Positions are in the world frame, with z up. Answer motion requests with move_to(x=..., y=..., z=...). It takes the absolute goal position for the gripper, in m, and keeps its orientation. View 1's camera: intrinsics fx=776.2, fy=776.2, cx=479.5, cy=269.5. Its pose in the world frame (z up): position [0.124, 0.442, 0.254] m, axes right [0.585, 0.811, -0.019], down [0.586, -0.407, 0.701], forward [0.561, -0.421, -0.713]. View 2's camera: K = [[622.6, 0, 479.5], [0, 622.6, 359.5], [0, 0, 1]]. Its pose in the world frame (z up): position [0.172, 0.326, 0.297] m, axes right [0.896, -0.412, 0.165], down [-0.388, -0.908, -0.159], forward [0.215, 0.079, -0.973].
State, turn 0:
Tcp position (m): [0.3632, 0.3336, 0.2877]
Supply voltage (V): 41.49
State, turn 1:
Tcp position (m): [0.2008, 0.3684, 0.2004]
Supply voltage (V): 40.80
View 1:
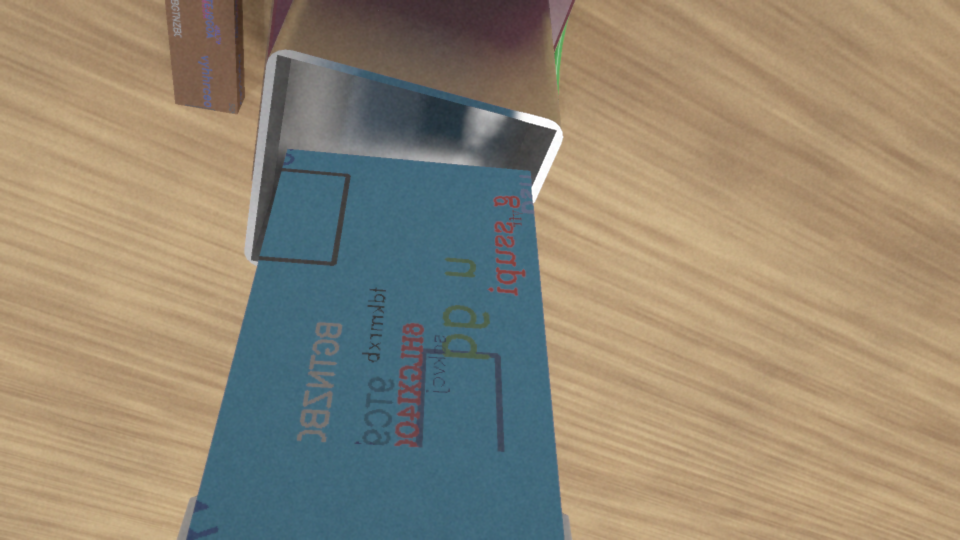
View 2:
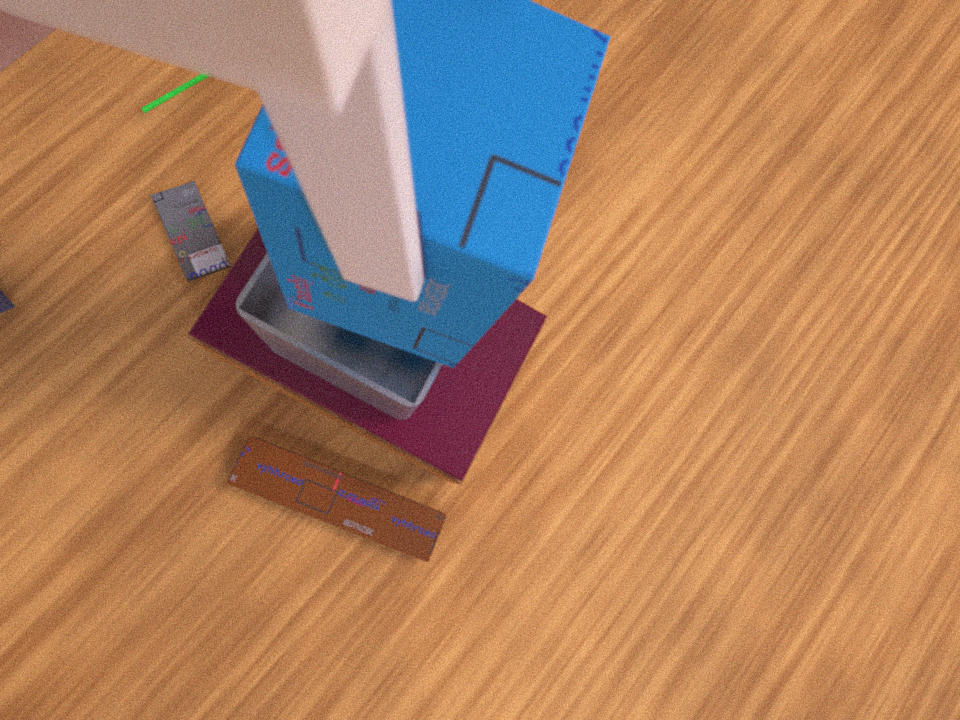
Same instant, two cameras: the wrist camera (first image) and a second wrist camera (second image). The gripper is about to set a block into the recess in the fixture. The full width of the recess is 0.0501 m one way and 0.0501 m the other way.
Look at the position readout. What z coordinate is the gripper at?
0.2004

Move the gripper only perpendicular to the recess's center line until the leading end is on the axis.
move_to(x=0.1946, y=0.3697, z=0.2004)

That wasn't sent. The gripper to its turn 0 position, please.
move_to(x=0.3632, y=0.3336, z=0.2877)
